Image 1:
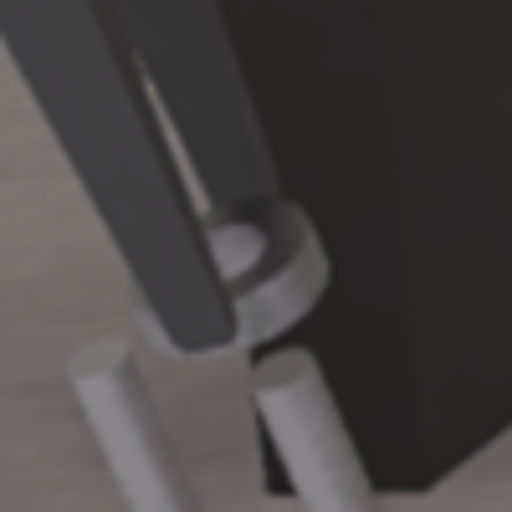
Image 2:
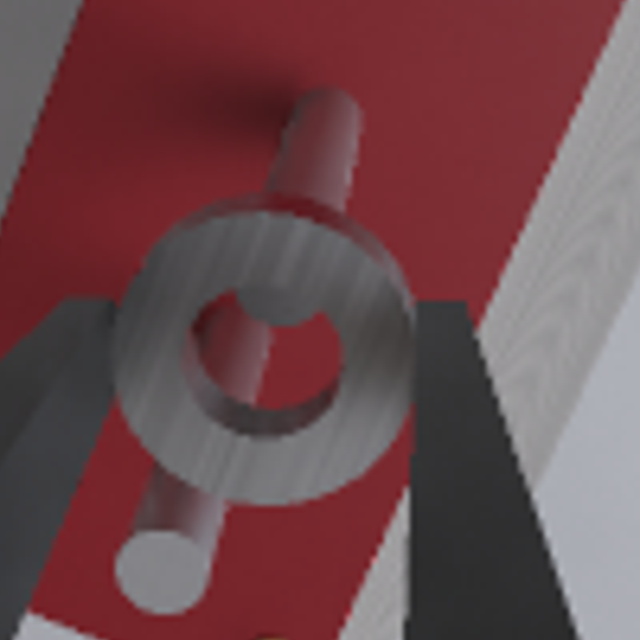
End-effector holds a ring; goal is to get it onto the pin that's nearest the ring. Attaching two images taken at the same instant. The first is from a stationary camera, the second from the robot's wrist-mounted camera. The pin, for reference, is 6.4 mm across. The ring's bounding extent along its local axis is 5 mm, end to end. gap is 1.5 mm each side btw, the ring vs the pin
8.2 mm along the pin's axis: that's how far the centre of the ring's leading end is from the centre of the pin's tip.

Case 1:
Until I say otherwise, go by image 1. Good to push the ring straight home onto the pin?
Yes. It's lined up and straight, so guide it straight on.
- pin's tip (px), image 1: [280, 370]
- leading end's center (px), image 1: [238, 301]
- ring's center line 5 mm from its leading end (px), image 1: [218, 258]
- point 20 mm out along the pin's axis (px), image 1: [203, 196]
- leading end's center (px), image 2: [270, 335]
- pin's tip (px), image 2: [280, 279]
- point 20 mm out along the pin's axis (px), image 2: [252, 380]
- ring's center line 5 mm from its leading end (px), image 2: [263, 361]
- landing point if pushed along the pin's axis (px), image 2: [281, 296]
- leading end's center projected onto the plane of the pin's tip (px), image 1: [269, 372]
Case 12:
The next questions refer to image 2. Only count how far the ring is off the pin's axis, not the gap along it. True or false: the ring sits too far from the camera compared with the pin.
True
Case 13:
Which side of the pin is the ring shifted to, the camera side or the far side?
The far side, 1.1 mm.
